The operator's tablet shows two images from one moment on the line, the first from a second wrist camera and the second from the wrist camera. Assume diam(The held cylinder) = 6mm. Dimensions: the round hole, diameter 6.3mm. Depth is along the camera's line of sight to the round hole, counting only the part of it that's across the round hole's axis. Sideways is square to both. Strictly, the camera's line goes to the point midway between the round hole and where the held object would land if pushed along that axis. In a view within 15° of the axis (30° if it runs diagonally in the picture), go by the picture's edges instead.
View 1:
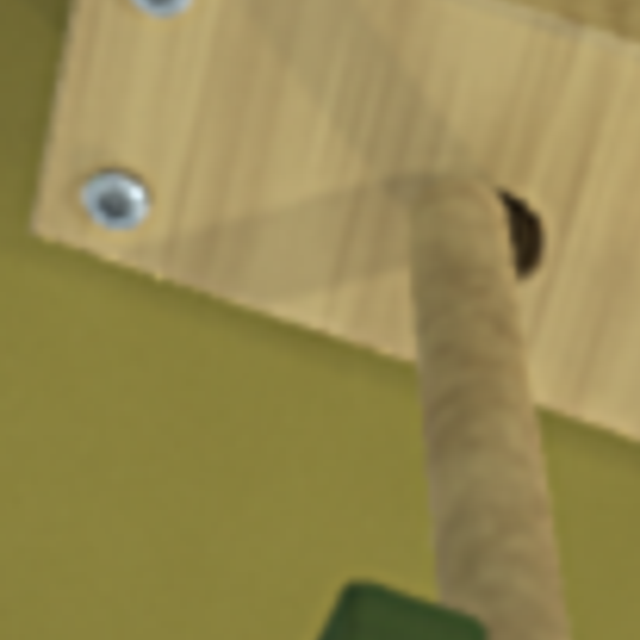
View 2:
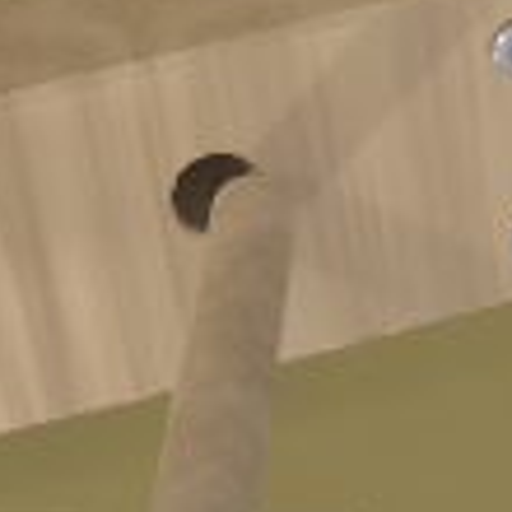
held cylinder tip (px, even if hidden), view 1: (455, 216)
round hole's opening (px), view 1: (491, 237)
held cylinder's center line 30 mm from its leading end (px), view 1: (496, 567)
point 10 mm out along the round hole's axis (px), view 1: (450, 330)
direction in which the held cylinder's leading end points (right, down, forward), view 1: [-0.11, -0.44, 0.89]
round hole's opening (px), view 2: (217, 195)
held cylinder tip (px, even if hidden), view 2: (255, 208)
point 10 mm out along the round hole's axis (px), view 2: (248, 262)
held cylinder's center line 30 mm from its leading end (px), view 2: (210, 471)
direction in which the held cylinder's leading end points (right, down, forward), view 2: [0.11, -0.37, 0.92]
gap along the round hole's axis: 0.9 mm
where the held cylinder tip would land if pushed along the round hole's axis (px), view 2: (253, 202)
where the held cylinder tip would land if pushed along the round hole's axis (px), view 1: (458, 208)
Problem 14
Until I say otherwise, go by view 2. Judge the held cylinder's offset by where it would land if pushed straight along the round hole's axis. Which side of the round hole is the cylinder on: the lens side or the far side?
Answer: the far side
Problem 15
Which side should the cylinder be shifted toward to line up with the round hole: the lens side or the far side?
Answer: the lens side
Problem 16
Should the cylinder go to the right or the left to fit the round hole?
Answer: It should go to the left.
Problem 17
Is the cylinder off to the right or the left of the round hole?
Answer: It's off to the right.
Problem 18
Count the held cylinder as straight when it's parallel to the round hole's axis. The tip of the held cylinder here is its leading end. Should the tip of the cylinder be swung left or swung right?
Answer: It should be swung left.
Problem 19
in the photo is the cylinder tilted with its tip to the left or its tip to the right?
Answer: right
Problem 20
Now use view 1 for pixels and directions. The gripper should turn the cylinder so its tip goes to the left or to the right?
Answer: So the tip goes to the right.
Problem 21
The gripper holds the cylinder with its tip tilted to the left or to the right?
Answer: The tip is tilted to the left.
